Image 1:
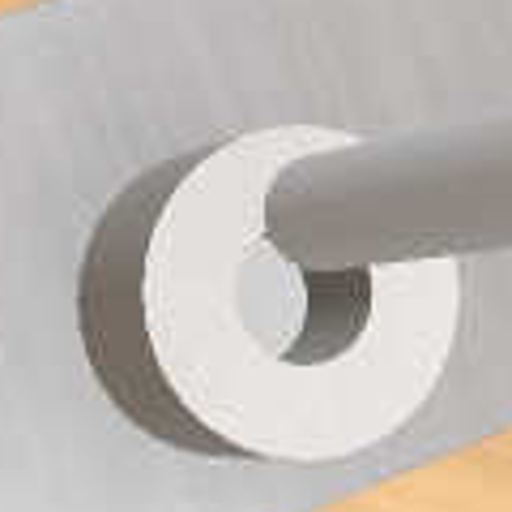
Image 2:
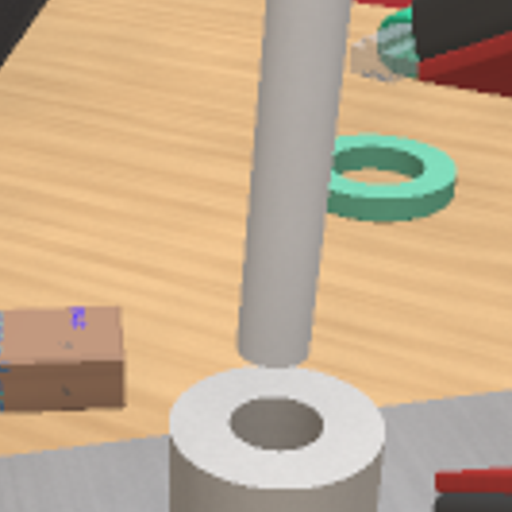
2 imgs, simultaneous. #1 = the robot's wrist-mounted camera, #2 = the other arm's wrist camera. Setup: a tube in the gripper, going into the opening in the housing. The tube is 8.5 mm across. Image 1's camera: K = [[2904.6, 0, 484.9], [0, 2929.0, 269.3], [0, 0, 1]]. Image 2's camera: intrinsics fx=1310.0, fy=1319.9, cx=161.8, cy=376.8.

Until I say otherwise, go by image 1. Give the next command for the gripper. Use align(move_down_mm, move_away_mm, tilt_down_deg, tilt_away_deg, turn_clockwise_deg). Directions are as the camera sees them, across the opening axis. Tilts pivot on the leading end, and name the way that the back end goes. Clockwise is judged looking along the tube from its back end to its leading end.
align(5.5, 0.2, 0, -3, 0)
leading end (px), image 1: (318, 213)
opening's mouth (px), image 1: (304, 292)
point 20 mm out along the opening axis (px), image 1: (398, 280)
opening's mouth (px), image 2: (276, 423)
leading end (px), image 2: (272, 348)
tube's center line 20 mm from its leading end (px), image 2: (289, 188)
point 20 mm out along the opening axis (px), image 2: (284, 267)
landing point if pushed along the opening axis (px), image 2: (270, 396)
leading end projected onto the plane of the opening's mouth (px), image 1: (290, 218)
